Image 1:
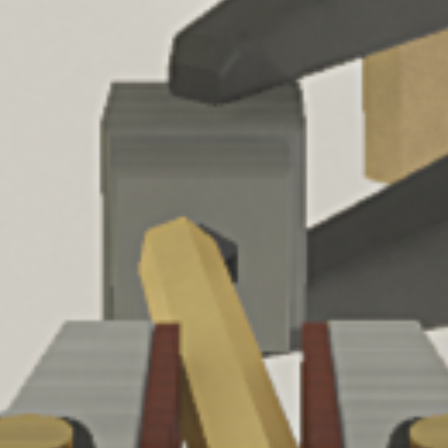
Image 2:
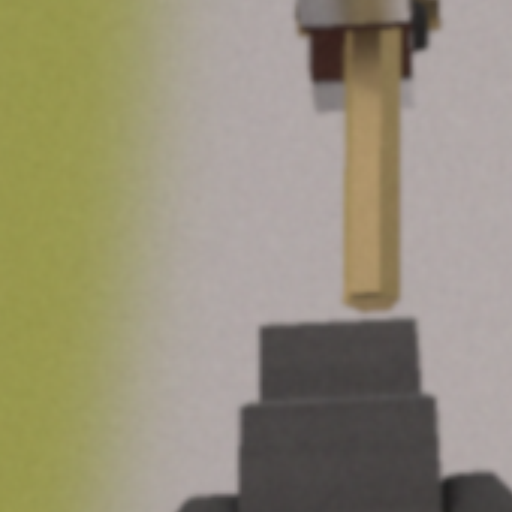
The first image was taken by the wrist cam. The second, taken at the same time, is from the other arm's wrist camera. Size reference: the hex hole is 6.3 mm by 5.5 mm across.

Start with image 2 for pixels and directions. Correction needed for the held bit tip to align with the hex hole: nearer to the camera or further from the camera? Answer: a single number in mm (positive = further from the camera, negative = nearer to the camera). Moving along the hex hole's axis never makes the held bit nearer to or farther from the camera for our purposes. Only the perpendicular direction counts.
-2

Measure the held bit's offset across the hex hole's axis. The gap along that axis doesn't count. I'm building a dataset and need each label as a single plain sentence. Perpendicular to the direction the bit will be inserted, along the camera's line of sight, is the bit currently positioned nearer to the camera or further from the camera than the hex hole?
It is positioned further from the camera.

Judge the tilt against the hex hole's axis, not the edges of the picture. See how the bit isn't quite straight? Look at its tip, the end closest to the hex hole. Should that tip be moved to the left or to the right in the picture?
Right

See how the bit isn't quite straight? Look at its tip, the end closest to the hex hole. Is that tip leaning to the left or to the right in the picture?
Left

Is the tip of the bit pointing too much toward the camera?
No

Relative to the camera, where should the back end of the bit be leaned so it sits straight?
Away from the camera

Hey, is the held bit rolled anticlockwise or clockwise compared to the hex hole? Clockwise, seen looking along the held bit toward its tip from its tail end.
Clockwise

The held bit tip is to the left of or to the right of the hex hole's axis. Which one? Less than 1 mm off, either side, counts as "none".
Right

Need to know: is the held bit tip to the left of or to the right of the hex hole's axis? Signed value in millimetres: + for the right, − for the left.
3

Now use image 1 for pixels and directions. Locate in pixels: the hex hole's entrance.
[201, 263]

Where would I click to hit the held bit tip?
[176, 253]

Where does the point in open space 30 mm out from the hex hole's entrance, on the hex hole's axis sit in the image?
[191, 425]

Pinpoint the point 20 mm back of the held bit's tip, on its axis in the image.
[206, 344]

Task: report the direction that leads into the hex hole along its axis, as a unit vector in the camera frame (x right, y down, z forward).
[0.00, -0.18, 0.98]

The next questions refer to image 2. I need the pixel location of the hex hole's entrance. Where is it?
[343, 350]

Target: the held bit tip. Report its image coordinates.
[371, 304]

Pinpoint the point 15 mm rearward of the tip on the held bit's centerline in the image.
[372, 166]

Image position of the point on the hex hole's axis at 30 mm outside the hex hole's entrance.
[339, 92]

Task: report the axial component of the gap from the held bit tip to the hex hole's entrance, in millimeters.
6

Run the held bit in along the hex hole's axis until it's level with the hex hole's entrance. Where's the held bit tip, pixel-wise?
[372, 356]

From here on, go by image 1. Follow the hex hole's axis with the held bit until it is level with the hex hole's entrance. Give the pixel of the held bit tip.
[179, 229]
